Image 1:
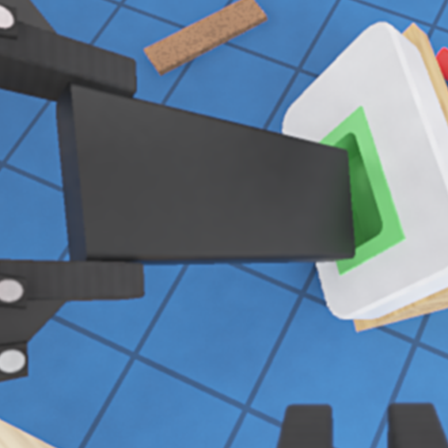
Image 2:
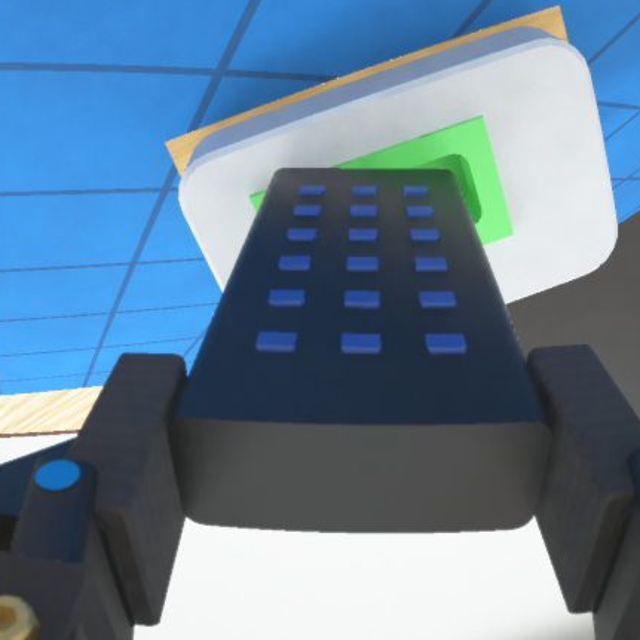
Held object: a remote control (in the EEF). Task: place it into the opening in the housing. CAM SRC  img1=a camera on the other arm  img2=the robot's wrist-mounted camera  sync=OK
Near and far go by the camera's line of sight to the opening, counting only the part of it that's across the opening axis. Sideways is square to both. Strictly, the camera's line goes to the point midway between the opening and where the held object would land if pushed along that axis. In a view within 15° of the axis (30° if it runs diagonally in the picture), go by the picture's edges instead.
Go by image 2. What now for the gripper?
Swing the remote control's rear end 4° right and 5° away from the camera, pivoting on its leading end. Roll it 19° counterclockwise, as seen from its rear end. Shift the remote control 4.7 mm right and 6.3 mm away from the camera. Then slide it straight in.
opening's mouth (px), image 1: x=349, y=191
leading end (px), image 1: x=336, y=207
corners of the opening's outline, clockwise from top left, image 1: x=318, y=157, x=353, y=128, x=385, y=231, x=346, y=254
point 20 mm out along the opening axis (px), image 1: x=314, y=180
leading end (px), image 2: x=364, y=204
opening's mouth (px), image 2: x=386, y=217
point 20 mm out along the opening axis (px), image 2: x=397, y=256
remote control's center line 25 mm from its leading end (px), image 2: x=363, y=246
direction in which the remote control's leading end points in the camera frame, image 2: [0.04, -0.33, 0.94]
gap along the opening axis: 2.8 mm
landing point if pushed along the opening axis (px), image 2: x=363, y=199
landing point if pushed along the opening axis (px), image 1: x=340, y=208
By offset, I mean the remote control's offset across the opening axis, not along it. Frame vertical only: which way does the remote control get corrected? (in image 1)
Toward the top
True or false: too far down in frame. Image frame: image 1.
True
